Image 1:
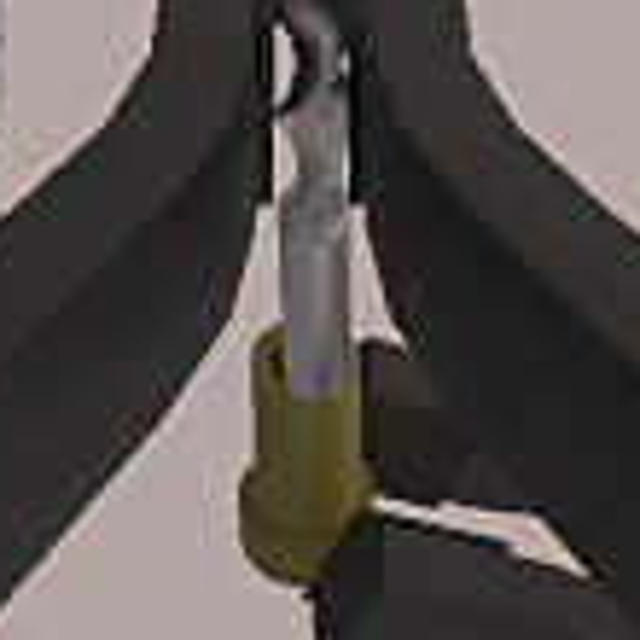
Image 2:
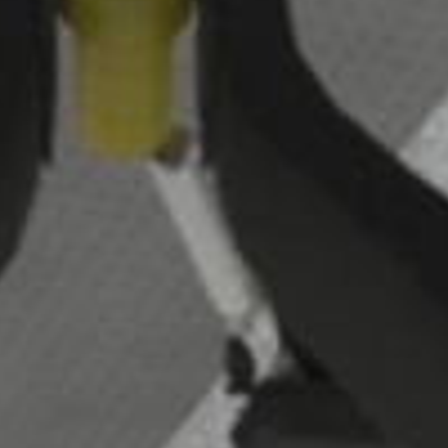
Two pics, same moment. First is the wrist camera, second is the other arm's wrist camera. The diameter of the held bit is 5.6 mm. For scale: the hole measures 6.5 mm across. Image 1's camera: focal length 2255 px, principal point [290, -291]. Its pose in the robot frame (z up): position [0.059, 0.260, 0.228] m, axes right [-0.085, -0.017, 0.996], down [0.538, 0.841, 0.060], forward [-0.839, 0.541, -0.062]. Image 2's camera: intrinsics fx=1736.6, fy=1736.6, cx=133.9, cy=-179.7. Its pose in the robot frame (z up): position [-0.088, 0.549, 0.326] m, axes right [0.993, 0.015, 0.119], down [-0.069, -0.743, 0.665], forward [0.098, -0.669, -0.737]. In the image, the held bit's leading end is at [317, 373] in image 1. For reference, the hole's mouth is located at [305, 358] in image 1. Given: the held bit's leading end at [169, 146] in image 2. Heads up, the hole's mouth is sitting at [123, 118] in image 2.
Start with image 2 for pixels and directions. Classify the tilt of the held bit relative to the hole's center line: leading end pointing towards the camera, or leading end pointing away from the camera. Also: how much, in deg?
towards, 2 degrees
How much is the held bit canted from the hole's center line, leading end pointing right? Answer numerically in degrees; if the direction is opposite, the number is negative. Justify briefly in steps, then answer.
Leading end at [169, 146]
30 mm back along its center line: [239, 298]
If it were straight, that would be at [160, 308]
The difference has a component of 78.2 px right
At about 9.05 px/mm, that's 78.2 / 9.05 = 8.6 mm
Its back end leans asin(8.6 / 30) = 17° that way, so its leading end points left
=> -17
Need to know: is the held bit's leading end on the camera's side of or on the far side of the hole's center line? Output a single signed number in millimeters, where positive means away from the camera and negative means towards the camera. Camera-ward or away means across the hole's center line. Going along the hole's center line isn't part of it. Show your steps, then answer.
Image 2: leading end at [169, 146], hole at [123, 118]
Image 1: leading end at [317, 373], hole at [305, 358]
Let g be the gap along the axis, d the offset away from image 2's camera, and s the offset to the right in image 2
s ≈ 4.6 mm
In image 2 it looks 2.6 mm out along the axis: 0.6 g - 0.8 d + 0.02 s = 2.6
In image 1 it looks 0.9 mm across the axis (right is positive): -1.0 d + 0.07 s = 0.9
Solving: g = 3.4 mm, d = -0.6 mm
=> -0.6
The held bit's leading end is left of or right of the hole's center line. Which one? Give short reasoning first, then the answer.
Leading end at [169, 146], hole at [123, 118]
Gap along the axis ≈ 3.4 mm
Pushed straight in, it lands at [170, 125]
Its miss has a component of 47.3 px right
Scale that way ≈ 10.24 px/mm
Offset = 47.3 / 10.24 = 4.6 mm
=> right
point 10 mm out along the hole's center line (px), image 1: [305, 277]
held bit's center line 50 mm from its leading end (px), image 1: [311, 58]
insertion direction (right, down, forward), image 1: [0.01, 0.84, 0.54]
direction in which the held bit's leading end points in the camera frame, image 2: [-0.27, -0.69, -0.67]
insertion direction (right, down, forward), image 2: [0.02, -0.73, -0.69]
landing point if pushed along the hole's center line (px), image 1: [317, 400]
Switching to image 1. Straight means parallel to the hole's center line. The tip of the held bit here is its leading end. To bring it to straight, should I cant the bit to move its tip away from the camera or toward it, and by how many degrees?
Tip toward the camera, 17°
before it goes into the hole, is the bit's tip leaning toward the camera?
no
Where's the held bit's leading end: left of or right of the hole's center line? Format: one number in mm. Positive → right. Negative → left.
1.0
